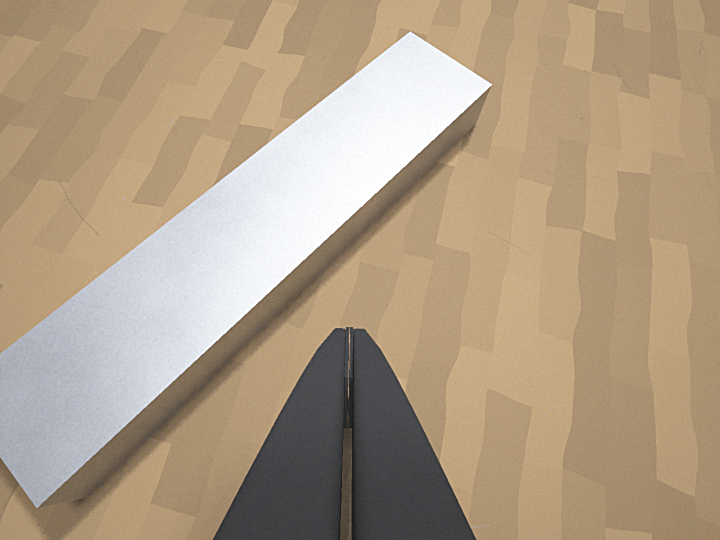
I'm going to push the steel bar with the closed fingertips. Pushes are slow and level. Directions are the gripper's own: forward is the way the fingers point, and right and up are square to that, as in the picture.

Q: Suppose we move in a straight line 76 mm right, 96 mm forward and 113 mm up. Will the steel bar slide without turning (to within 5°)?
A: Yes
